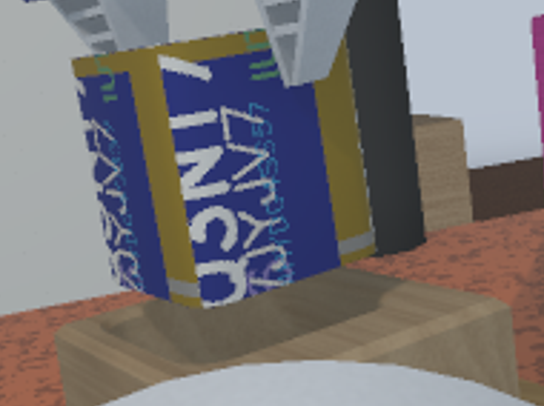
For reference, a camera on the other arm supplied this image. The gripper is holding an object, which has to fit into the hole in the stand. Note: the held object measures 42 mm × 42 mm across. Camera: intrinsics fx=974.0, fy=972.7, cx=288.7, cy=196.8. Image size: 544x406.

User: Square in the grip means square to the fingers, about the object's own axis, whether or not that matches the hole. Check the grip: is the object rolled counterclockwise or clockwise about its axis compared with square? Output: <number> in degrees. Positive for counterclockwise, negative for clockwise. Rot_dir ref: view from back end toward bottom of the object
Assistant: -9
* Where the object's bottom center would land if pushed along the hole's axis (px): (248, 306)
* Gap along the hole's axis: 8.4 mm
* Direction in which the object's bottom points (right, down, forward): [0.15, 0.97, 0.17]
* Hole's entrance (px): (242, 311)
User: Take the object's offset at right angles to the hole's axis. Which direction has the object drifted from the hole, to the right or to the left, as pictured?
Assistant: It has drifted to the right.
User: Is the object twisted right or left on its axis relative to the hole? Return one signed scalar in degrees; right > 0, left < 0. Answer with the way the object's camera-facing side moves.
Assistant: 1
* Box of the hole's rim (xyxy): [95, 269, 400, 367]
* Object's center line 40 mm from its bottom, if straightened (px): (213, 66)
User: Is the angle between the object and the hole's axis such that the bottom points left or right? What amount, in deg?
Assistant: Right, 1°
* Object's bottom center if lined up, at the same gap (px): (236, 270)
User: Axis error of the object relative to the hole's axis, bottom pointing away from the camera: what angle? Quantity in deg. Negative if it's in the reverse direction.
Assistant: 0
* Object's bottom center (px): (242, 266)
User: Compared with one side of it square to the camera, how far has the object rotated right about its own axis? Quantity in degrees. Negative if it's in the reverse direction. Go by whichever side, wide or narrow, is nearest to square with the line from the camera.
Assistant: 30
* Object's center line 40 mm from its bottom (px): (208, 67)
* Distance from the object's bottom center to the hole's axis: 3.2 mm
